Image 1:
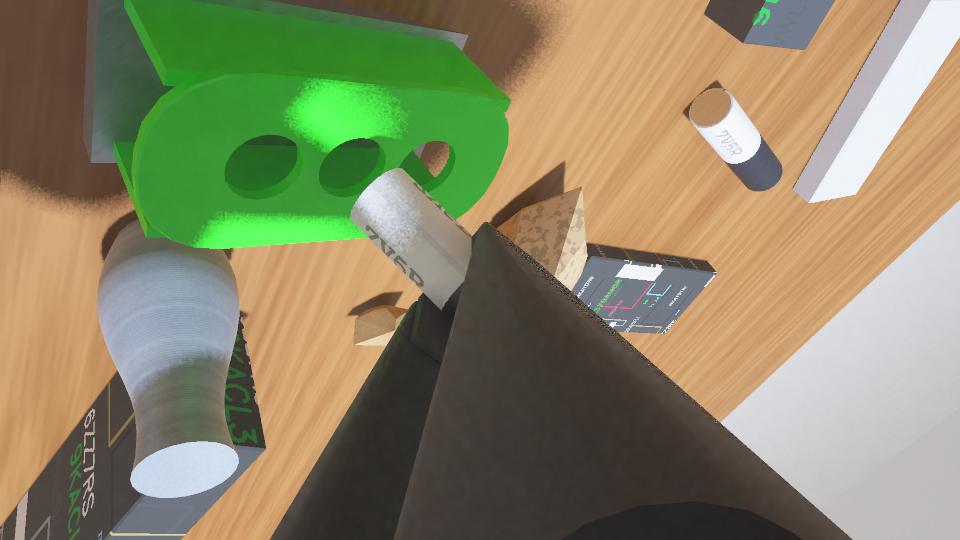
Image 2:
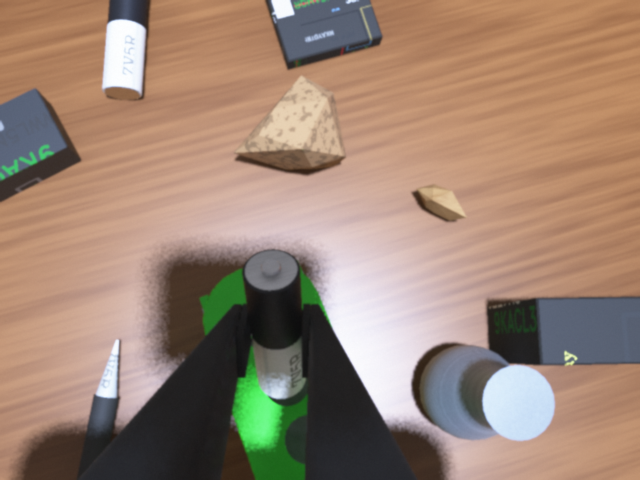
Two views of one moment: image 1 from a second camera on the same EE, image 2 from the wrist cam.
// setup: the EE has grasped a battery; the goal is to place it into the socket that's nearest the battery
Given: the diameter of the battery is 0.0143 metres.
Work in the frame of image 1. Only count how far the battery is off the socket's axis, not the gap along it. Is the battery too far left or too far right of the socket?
right
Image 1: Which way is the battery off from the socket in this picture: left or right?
right
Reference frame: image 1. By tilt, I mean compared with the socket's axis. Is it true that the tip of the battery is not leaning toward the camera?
No
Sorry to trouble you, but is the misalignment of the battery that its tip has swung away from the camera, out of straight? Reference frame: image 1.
No
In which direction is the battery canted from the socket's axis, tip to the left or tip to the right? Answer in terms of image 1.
Left
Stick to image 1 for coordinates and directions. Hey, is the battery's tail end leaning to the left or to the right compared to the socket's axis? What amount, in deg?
10° right
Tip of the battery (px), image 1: (376, 194)
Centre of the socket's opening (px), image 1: (353, 168)
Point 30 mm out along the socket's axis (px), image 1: (422, 267)
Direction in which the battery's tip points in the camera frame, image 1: [-0.71, -0.69, 0.16]
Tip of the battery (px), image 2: (281, 378)
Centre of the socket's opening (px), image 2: (286, 382)
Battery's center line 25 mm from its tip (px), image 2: (277, 329)
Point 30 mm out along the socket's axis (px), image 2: (281, 367)
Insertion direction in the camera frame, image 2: [0.00, 0.33, 0.94]
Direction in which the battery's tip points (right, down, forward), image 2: [0.01, 0.68, 0.73]
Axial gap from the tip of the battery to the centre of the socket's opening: 9.9 mm
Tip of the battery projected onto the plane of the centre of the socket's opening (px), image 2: (283, 382)
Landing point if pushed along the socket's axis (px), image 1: (355, 164)
